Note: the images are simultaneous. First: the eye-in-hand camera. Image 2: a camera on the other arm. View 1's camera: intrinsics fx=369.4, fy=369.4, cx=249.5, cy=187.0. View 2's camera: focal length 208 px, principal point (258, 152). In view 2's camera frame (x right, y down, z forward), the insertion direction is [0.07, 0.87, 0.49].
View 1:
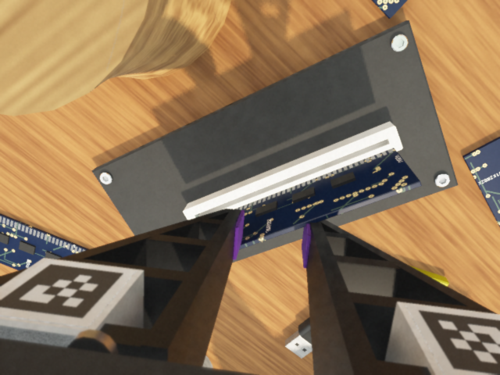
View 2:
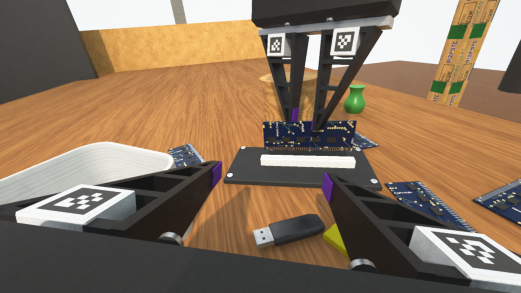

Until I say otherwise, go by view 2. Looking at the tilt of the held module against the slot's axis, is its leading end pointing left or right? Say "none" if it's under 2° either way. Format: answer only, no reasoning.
none
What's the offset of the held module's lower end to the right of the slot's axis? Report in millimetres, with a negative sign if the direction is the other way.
0.0
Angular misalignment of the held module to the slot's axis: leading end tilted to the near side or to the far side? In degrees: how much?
0°
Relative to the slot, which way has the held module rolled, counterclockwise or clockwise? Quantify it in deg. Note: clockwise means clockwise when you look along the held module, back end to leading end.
0°
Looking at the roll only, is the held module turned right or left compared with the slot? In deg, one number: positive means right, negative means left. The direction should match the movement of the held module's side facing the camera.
0
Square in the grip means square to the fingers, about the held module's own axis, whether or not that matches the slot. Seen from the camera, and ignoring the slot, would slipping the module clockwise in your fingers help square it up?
Yes
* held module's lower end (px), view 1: (284, 191)
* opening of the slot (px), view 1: (284, 182)
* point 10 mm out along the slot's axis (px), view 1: (284, 192)
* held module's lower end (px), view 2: (306, 150)
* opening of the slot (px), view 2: (306, 158)
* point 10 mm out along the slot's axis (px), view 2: (306, 149)
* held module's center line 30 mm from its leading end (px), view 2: (307, 121)
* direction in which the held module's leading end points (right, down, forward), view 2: [0.08, 0.87, 0.49]
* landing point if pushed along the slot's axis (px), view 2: (306, 158)
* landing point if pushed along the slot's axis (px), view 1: (284, 182)
